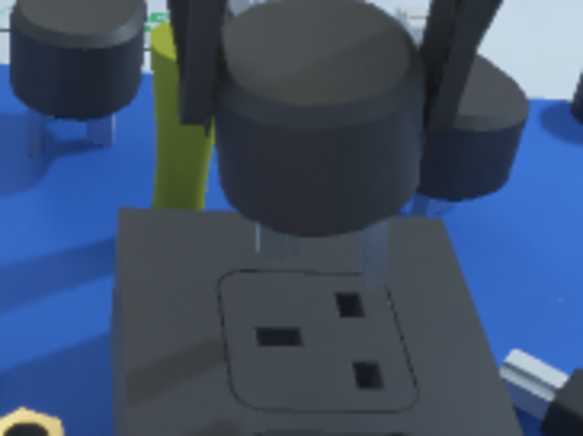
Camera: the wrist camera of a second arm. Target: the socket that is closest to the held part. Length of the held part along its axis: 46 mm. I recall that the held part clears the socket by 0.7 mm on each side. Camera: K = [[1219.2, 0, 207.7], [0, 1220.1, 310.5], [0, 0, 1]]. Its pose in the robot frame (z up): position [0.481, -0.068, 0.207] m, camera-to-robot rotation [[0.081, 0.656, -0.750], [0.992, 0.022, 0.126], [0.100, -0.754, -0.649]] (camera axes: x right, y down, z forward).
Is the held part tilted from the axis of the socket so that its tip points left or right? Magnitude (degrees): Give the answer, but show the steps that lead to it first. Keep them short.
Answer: Tip at [315, 249]
30 mm back along its center line: [314, 122]
If it were straight, that would be at [341, 121]
The difference has a component of 25.6 px left
At about 5.42 px/mm, that's 25.6 / 5.42 = 4.7 mm
Its tail end leans asin(4.7 / 30) = 9° that way, so its tip points right
Answer: Right, 9°
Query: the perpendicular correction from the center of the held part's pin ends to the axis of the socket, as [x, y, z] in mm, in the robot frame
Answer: [3.7, 2.3, 0.0]
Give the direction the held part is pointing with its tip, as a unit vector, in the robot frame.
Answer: [0.00, 0.16, -0.99]
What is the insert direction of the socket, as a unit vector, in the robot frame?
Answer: [0.00, 0.00, -1.00]
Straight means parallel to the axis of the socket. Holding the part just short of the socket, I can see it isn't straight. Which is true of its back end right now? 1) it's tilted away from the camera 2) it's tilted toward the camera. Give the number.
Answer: 2
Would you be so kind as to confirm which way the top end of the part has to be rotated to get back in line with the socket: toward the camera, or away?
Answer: Away
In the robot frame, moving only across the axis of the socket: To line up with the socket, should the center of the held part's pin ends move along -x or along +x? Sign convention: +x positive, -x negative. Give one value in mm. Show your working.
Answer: Move right ≈ 3.3 mm, along [0.27, 0.96, 0.00]
Move farther from the camera ≈ -3.0 mm, along [-0.96, 0.27, 0.00]
x: 3.3 × 0.27 + -3.0 × -0.96 = 3.8 mm
Answer: 3.8
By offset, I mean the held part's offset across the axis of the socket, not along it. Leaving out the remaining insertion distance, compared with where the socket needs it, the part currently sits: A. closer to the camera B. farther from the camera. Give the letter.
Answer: B
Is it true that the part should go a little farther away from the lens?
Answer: No
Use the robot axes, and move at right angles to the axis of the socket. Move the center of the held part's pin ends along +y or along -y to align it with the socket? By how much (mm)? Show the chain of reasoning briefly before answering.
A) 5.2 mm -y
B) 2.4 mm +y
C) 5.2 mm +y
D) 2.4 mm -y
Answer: Move right ≈ 3.3 mm, along [0.27, 0.96, 0.00]
Move farther from the camera ≈ -3.0 mm, along [-0.96, 0.27, 0.00]
y: 3.3 × 0.96 + -3.0 × 0.27 = 2.4 mm
Answer: B
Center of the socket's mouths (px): [314, 337]
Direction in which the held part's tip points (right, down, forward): [0.06, 0.75, 0.66]
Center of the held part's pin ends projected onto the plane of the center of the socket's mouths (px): [300, 325]
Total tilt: 9°
